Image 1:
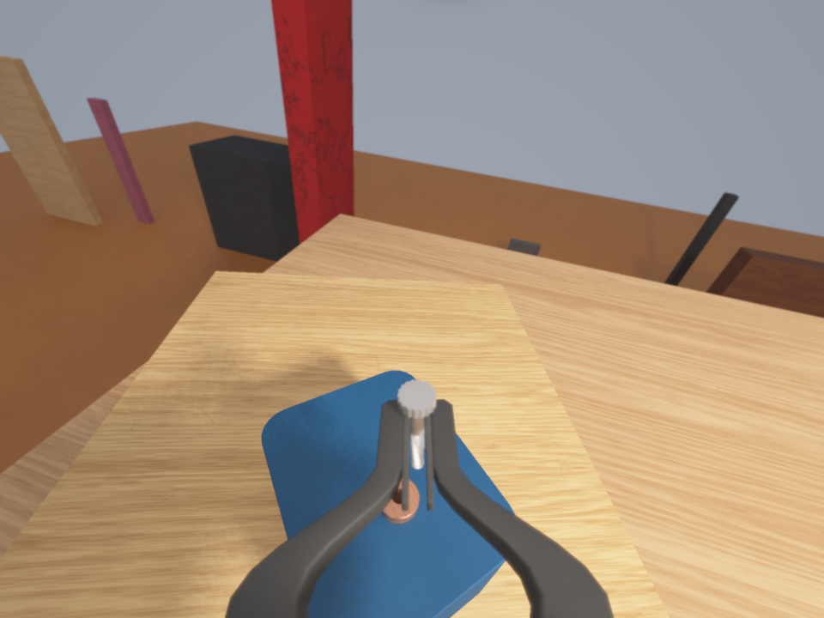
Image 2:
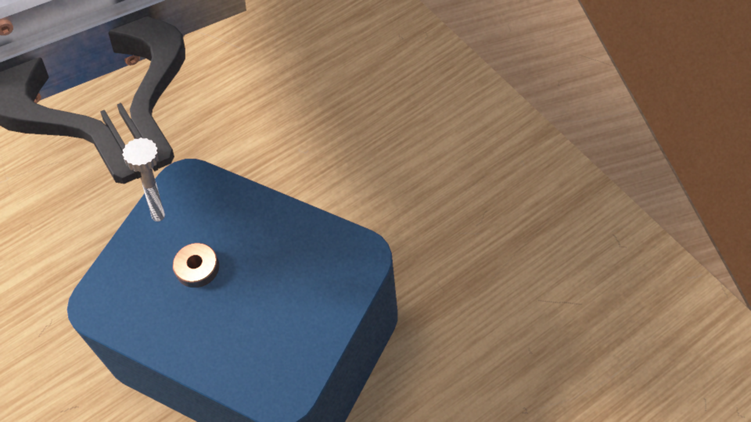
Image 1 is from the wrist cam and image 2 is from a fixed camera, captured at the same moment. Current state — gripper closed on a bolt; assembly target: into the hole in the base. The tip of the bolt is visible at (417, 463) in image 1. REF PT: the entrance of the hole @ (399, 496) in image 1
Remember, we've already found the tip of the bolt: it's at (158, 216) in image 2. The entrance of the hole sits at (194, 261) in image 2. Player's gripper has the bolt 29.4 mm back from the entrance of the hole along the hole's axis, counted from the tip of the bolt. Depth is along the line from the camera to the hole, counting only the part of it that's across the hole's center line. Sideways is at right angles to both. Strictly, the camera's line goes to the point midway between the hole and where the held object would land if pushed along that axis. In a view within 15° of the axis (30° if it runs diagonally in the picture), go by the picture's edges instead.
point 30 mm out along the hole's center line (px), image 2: (172, 216)

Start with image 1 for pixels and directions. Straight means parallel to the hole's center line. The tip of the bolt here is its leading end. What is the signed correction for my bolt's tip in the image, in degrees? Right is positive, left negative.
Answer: -6°

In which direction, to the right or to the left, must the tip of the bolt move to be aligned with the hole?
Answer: left
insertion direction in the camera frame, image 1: [-0.11, 0.78, 0.61]

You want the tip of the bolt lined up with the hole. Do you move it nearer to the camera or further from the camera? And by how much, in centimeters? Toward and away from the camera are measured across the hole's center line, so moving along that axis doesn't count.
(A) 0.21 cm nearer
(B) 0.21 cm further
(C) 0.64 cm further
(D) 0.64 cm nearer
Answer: B
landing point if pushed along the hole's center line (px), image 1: (408, 504)
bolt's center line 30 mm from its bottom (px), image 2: (141, 157)
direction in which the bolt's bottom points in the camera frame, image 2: [-0.03, 0.57, 0.82]
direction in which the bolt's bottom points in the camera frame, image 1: [0.01, 0.79, 0.61]
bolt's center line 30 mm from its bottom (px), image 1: (417, 401)
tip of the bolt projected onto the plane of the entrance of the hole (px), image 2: (181, 261)

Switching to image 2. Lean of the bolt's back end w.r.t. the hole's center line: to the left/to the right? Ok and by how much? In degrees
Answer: right, 6°

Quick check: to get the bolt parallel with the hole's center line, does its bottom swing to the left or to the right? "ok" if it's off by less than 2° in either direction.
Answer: right
